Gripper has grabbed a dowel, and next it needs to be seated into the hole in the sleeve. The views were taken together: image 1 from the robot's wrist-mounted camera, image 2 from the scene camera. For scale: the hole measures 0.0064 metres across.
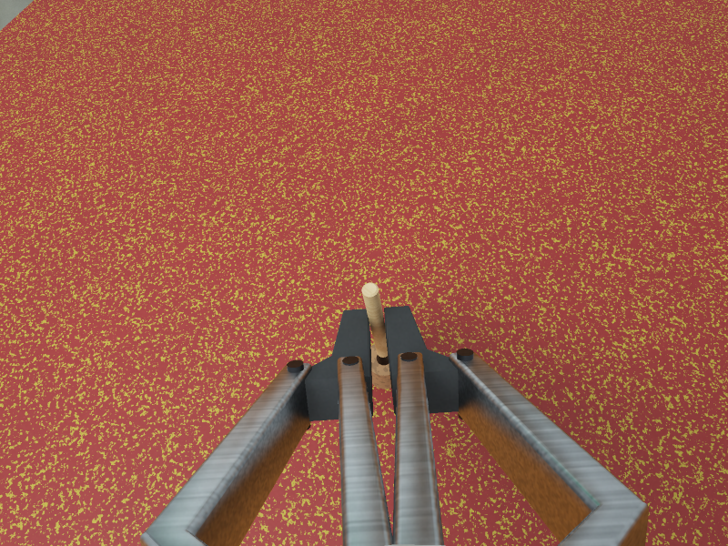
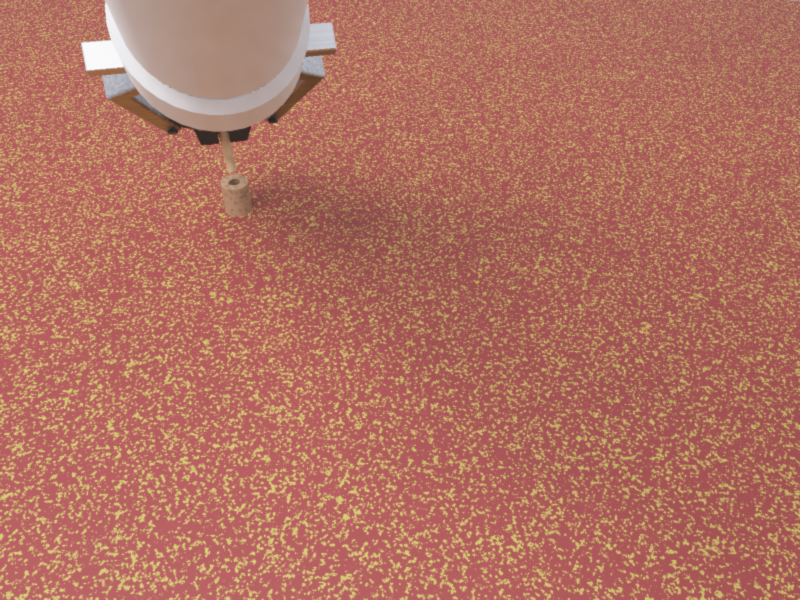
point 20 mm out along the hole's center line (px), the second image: (229, 150)
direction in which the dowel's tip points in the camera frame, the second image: [0.04, 0.73, 0.68]
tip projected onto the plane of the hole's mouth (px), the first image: (383, 358)
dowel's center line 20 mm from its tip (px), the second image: (224, 138)
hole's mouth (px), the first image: (383, 358)
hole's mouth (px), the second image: (234, 182)
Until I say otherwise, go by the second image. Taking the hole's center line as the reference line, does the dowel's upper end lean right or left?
left
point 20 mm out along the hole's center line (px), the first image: (383, 339)
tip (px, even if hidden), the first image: (383, 351)
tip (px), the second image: (232, 170)
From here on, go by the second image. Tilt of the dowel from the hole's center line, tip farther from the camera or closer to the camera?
closer
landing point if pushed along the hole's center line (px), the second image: (234, 182)
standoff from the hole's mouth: 8 mm
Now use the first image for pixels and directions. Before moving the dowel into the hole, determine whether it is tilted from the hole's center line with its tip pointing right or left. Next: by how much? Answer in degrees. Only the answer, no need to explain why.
right, 4 deg
